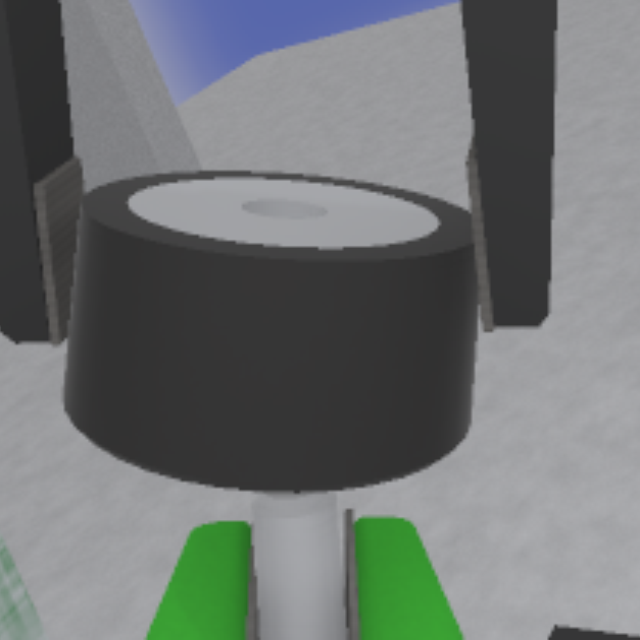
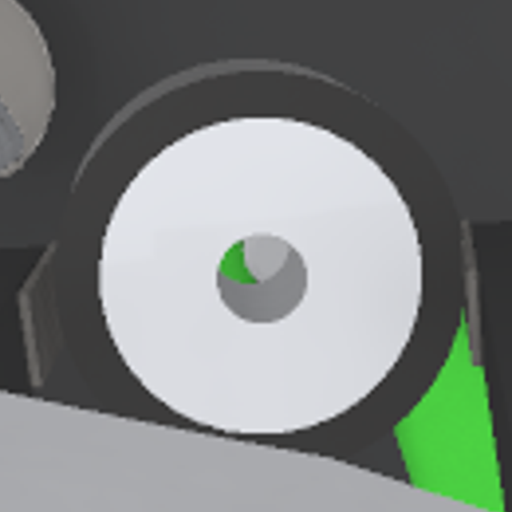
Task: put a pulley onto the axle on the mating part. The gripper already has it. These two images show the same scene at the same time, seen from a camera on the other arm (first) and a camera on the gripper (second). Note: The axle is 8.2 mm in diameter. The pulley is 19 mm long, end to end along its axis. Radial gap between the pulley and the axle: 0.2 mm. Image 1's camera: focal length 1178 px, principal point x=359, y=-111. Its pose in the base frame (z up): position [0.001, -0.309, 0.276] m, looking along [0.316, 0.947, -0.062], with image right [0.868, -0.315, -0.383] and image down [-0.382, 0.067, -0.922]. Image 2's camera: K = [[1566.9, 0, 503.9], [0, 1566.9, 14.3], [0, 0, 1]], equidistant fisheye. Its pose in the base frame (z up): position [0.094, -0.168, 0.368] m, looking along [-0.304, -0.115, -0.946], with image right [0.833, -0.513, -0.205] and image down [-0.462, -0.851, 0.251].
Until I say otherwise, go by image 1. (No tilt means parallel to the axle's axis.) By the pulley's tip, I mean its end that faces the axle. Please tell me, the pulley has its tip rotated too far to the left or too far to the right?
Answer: Too far to the left.
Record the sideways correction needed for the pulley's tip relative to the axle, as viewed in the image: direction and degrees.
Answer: Right, 9°
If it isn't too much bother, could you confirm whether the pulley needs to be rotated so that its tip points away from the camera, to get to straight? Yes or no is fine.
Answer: No
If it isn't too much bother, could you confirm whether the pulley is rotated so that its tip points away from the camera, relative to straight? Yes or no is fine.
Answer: Yes
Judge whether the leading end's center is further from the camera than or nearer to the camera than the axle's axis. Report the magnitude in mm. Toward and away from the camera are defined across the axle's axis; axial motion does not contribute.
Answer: 3 mm further
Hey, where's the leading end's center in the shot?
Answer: x=268, y=405
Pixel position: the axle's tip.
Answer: x=292, y=485
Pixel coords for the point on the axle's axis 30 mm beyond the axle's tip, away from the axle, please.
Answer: x=270, y=166
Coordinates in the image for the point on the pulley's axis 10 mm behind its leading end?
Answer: x=277, y=301
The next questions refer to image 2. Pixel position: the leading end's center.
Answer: x=249, y=243
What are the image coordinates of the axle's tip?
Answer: x=278, y=253
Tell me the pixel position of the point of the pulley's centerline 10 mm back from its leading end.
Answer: x=255, y=261
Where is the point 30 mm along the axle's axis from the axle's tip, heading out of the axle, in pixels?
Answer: x=254, y=313
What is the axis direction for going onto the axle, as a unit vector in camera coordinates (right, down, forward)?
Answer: [-0.07, -0.04, 1.00]
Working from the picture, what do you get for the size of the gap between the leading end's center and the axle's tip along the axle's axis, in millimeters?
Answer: 7
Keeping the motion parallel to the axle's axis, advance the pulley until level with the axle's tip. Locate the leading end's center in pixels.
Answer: x=254, y=232
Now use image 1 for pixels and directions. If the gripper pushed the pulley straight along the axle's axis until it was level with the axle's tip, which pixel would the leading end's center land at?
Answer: x=273, y=475
